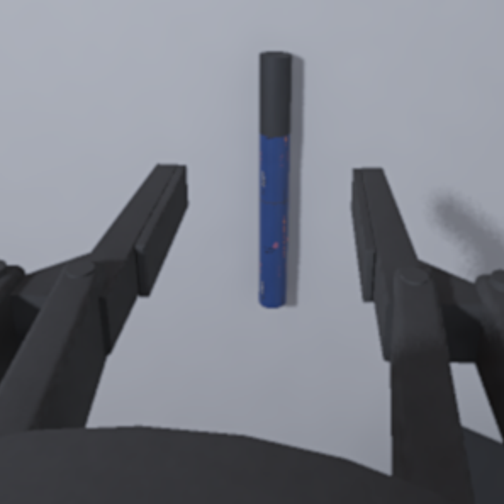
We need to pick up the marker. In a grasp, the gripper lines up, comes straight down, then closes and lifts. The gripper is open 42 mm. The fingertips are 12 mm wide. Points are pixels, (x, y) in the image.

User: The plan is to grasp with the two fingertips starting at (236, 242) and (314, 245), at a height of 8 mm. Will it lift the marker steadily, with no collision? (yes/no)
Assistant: yes
